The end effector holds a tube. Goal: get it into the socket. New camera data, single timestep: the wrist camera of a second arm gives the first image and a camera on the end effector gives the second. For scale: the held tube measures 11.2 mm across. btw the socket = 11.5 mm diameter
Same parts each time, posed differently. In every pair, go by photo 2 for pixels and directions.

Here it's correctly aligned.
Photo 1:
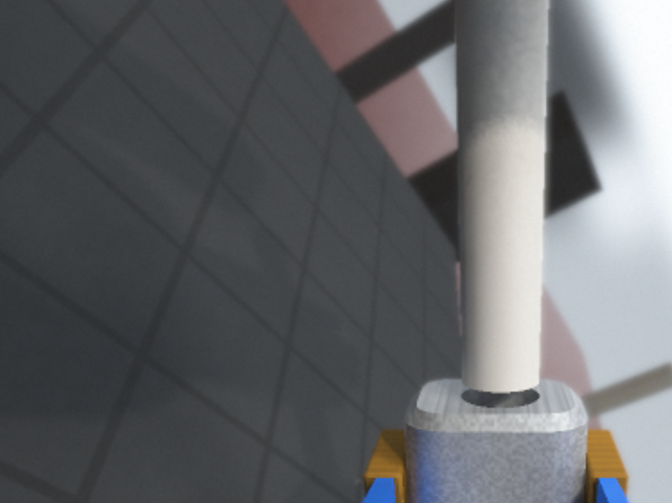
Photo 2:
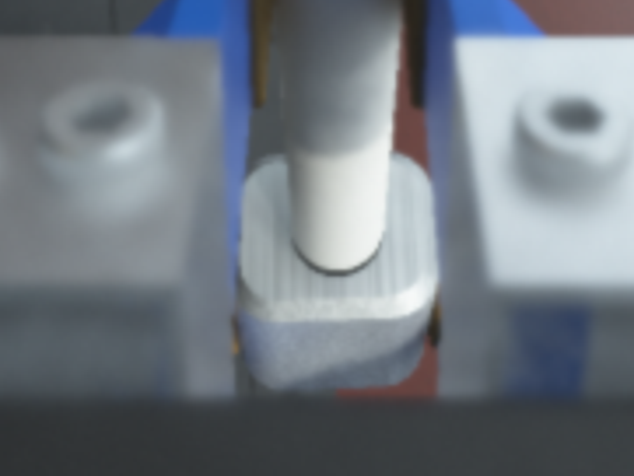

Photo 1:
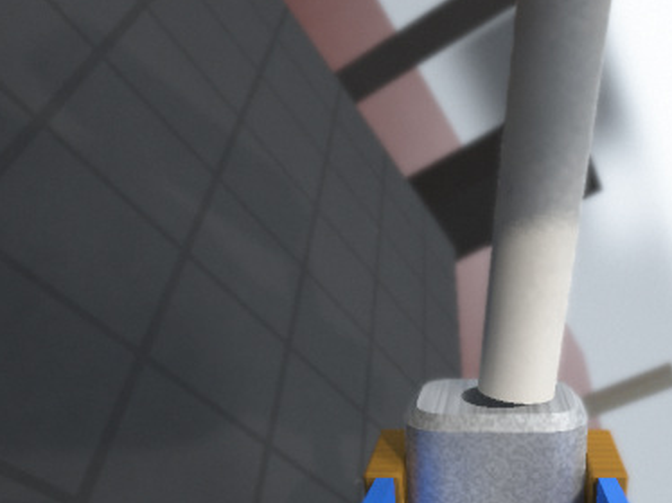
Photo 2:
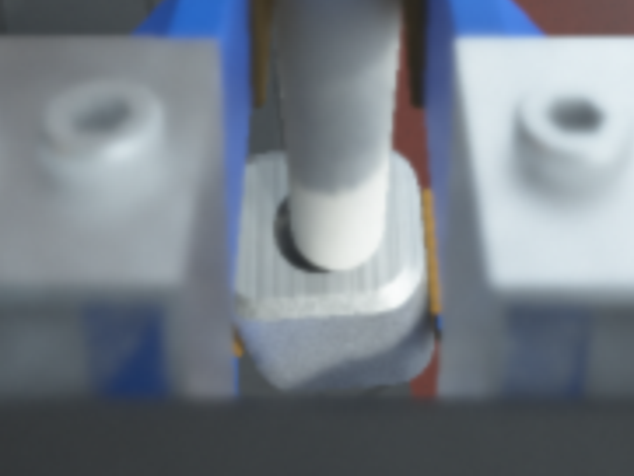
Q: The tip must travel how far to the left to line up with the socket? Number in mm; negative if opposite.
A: 2.1
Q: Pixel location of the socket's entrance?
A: (319, 225)
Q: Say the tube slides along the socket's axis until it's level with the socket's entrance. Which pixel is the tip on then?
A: (337, 224)

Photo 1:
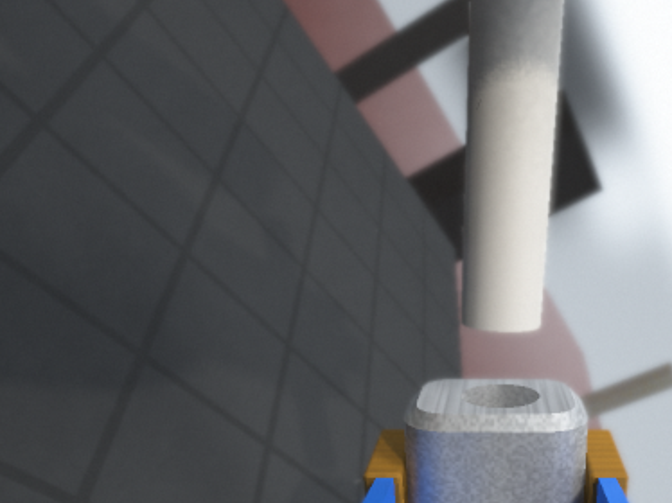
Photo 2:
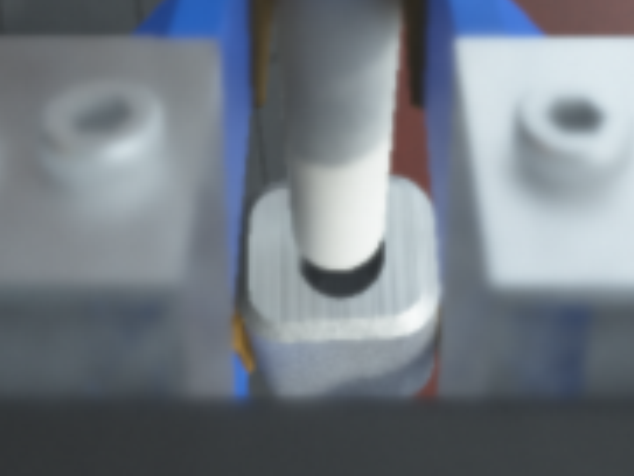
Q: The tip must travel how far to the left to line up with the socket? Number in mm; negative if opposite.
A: 0.0
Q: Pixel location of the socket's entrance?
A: (341, 252)
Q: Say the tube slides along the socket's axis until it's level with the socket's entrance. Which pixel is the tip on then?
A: (340, 252)
